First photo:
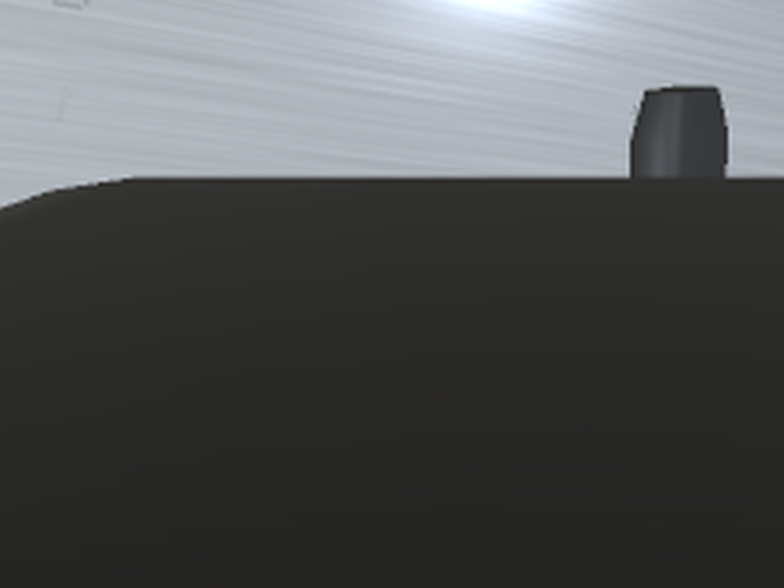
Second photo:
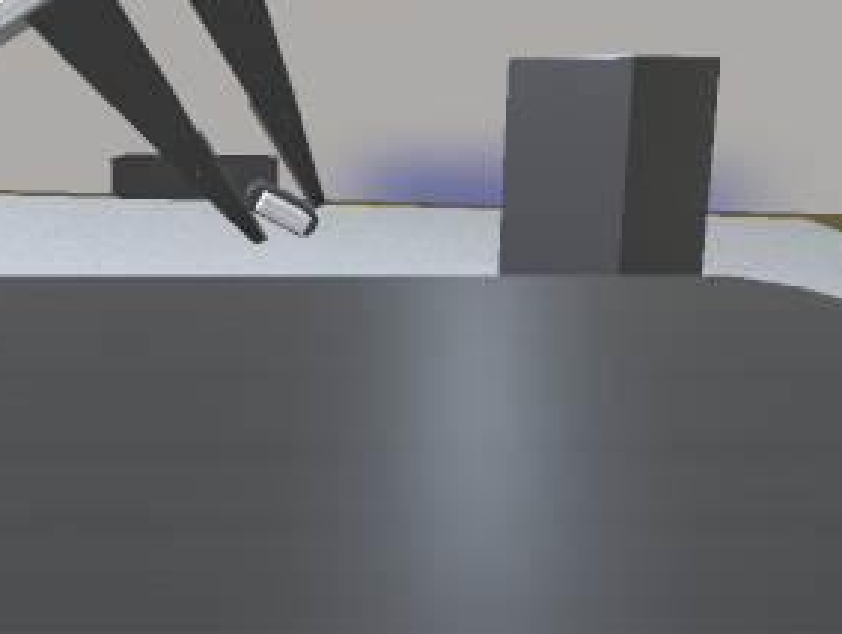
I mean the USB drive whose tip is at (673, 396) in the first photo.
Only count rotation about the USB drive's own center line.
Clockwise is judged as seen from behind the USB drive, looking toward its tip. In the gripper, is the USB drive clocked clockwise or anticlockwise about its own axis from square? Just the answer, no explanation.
Clockwise

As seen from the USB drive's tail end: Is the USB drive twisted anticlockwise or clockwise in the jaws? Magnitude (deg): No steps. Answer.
30° clockwise
